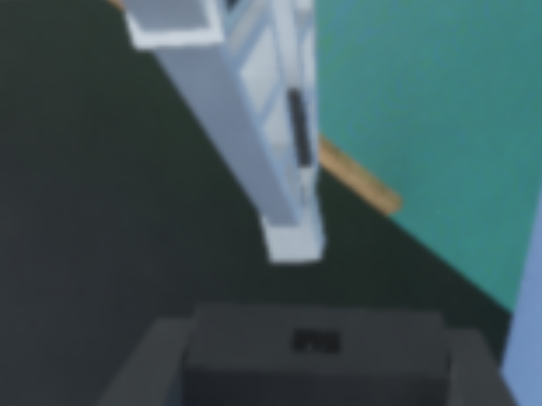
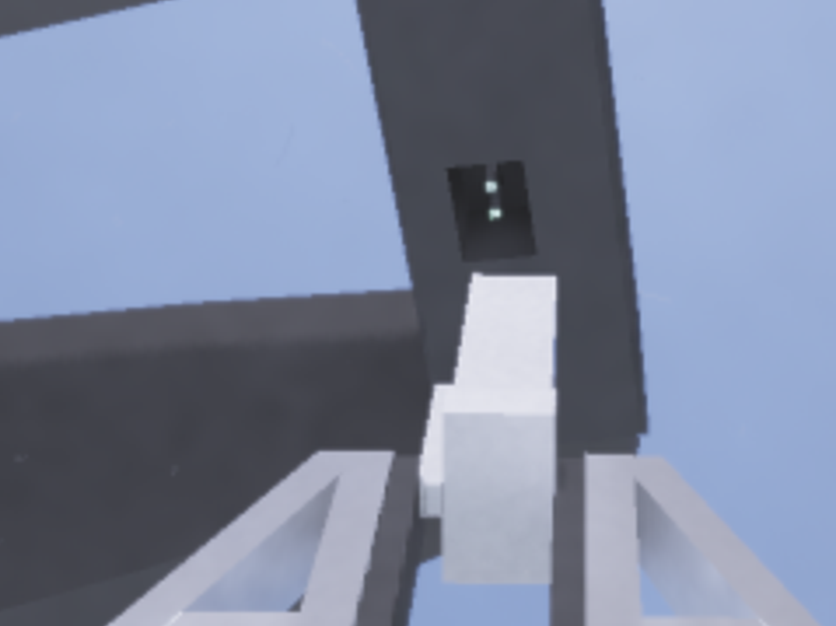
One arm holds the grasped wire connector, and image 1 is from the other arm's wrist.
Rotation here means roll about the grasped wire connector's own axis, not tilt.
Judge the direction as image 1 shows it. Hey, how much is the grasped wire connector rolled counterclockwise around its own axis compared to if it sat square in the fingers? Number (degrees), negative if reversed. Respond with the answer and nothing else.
0
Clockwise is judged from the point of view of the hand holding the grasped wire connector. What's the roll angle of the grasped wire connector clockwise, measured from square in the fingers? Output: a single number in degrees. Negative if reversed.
0
